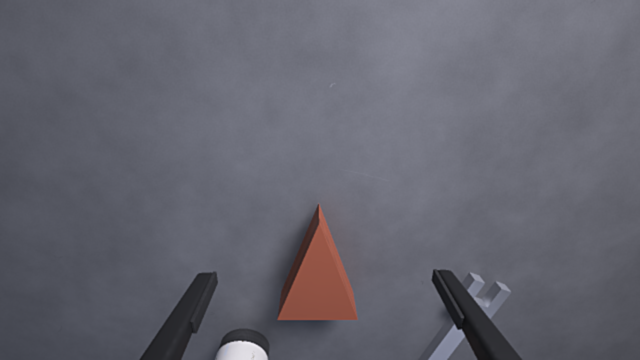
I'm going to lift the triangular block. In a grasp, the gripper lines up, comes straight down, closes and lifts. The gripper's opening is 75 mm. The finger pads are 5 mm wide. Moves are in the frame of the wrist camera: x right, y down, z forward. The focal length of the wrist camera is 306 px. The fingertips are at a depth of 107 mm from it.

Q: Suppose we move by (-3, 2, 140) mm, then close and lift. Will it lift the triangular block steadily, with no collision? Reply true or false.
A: true

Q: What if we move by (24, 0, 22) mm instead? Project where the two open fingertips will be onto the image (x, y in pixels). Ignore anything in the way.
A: (293, 260) and (470, 258)

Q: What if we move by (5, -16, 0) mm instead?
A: (232, 229) and (446, 227)

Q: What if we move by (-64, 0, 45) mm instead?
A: (118, 248) and (270, 246)

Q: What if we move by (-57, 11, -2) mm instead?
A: (47, 309) and (267, 306)

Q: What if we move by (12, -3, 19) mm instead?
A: (263, 256) and (445, 254)

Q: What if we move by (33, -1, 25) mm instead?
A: (312, 255) and (486, 253)

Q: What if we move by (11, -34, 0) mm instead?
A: (248, 178) and (463, 177)
